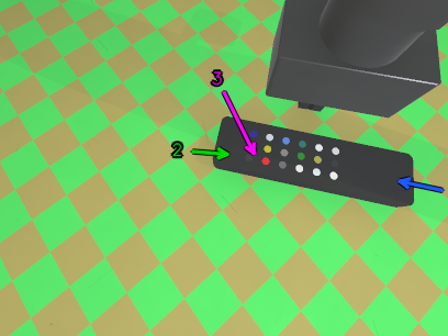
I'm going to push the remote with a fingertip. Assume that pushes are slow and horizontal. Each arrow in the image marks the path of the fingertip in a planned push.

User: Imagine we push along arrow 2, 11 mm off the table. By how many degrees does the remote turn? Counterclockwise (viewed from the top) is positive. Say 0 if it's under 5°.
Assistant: 0

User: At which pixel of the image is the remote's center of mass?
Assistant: (310, 161)

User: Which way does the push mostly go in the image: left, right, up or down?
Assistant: right

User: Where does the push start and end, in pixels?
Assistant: From (193, 151) to (227, 154)
